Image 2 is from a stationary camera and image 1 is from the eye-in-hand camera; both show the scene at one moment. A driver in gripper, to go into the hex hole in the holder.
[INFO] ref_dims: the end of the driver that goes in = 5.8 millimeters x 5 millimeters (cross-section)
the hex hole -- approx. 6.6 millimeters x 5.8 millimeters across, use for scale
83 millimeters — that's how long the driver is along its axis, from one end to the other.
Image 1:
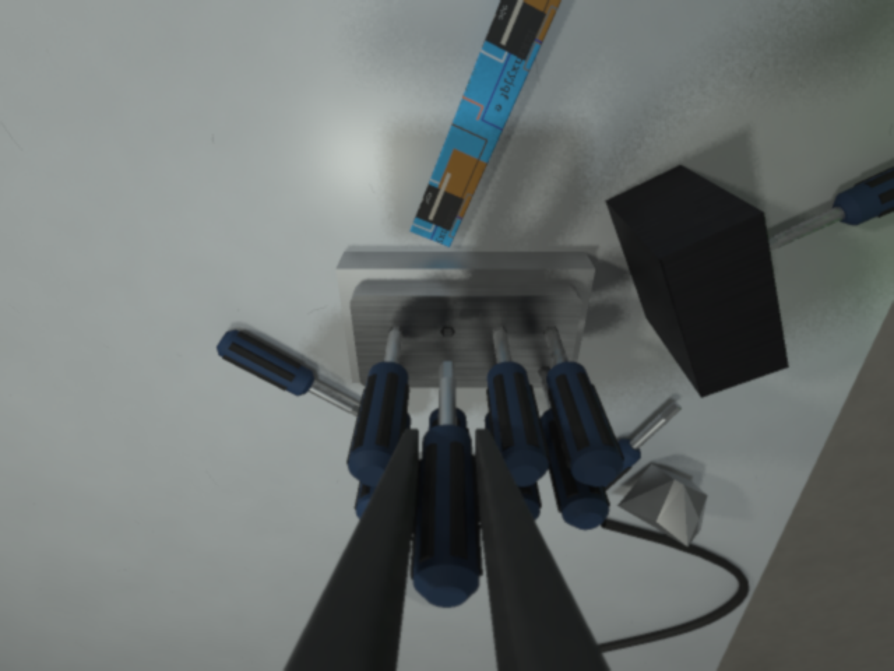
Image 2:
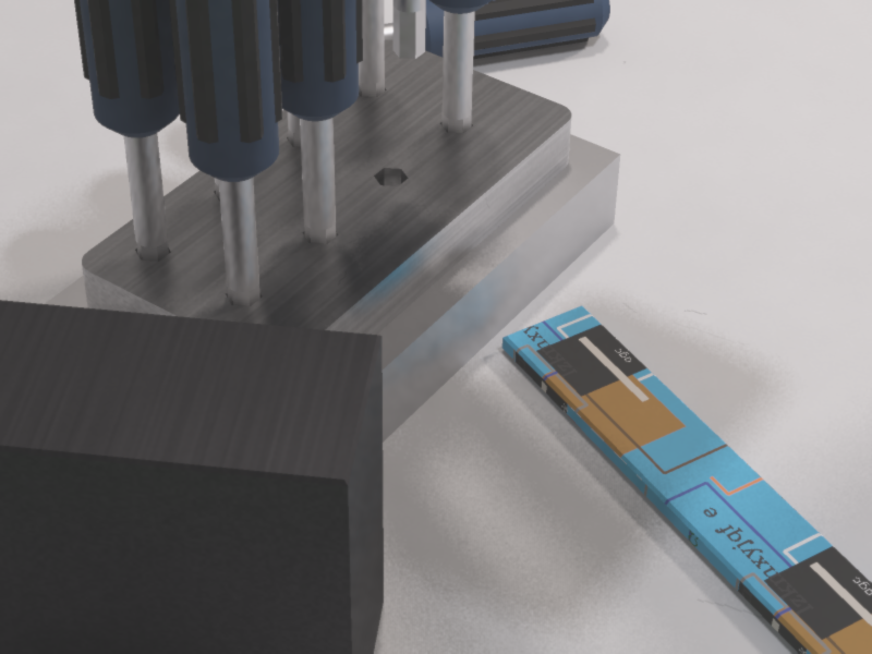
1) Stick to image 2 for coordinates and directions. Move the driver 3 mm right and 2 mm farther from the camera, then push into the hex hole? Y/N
No. That move goes the wrong way. Move the driver 3 mm left and 2 mm farther from the camera. Then slide it straight in.
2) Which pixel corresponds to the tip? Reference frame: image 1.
(447, 366)
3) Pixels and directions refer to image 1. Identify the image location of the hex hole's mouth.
(447, 331)
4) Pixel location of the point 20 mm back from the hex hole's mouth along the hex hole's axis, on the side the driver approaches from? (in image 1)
(447, 359)
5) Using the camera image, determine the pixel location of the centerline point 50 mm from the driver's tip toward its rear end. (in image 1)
(447, 475)
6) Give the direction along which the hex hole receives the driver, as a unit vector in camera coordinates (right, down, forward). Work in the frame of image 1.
[0.00, -0.55, 0.83]
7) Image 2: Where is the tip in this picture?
(408, 52)
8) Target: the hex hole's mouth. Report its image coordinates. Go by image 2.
(391, 177)
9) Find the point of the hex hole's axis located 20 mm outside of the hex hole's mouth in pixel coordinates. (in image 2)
(390, 88)
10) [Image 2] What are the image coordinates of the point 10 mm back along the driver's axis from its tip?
(409, 4)
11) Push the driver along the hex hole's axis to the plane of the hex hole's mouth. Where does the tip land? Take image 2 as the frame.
(408, 184)
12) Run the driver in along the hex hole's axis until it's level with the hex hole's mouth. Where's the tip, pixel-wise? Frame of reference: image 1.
(447, 323)
